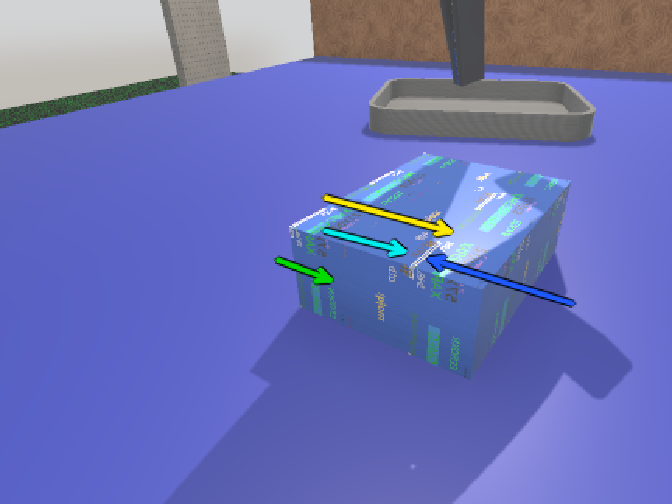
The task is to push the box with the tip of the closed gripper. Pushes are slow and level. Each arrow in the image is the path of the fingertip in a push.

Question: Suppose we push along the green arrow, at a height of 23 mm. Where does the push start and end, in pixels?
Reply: From (277, 260) to (329, 279)

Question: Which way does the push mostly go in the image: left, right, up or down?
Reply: right

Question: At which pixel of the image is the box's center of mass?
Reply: (442, 240)

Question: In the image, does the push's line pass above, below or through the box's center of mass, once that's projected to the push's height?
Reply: Below it

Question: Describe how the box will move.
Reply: It slides, and turns counterclockwise by about 15° (seen from above).
